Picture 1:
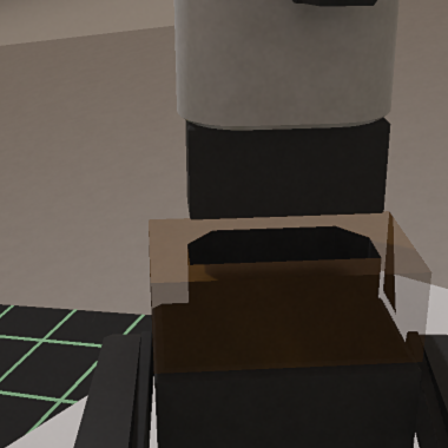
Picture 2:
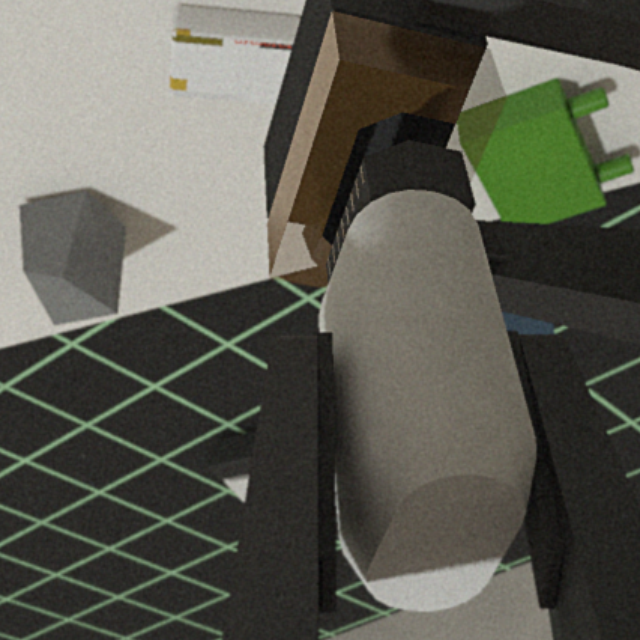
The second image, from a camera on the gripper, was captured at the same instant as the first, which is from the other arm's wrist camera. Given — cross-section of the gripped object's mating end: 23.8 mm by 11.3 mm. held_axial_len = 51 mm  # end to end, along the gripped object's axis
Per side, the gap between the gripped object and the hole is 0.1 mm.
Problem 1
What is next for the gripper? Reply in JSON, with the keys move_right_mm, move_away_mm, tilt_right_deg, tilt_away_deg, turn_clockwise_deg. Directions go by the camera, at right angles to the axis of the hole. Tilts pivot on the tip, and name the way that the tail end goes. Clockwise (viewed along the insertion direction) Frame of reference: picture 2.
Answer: {"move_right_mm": 0.0, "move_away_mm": 0.0, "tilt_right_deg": 0, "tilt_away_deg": 0, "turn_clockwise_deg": 0}
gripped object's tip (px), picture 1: [281, 201]
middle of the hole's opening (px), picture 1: [279, 244]
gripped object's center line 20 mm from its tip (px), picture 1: [284, 40]
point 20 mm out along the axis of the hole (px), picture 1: [283, 89]
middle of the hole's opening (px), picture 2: [382, 192]
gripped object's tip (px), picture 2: [387, 219]
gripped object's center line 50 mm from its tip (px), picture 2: [442, 536]
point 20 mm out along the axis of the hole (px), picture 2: [399, 292]
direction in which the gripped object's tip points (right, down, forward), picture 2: [-0.09, -0.66, 0.75]
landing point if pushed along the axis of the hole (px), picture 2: [382, 192]
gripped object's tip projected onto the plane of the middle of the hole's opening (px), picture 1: [279, 244]
